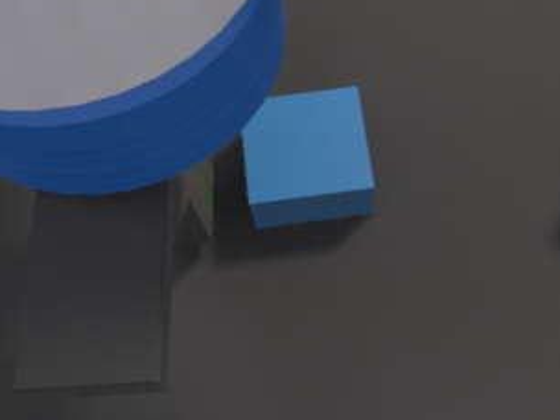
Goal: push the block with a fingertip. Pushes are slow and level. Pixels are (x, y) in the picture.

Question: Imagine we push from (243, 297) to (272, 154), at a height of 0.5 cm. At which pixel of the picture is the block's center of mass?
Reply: (306, 157)

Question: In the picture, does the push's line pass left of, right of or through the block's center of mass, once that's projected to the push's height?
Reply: Left of it

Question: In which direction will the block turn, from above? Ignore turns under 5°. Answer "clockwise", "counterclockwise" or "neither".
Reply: clockwise
